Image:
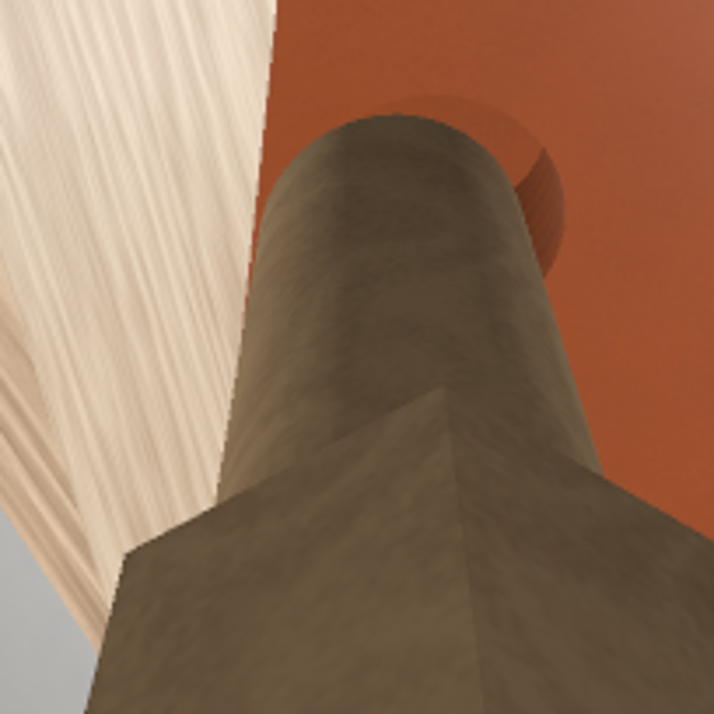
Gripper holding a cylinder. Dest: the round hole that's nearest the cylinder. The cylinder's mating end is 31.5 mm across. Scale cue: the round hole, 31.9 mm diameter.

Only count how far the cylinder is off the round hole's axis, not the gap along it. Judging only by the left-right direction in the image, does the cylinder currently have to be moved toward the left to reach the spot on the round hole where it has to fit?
No
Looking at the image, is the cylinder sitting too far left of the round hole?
Yes
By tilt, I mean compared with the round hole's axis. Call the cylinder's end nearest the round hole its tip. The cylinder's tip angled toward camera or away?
away
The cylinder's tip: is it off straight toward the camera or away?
Away, by 5.6°.
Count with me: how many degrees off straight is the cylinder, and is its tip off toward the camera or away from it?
5.6 degrees, away from the camera.
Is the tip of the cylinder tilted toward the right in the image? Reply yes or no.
no
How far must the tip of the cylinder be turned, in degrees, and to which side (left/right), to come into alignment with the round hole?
4.9 degrees, right
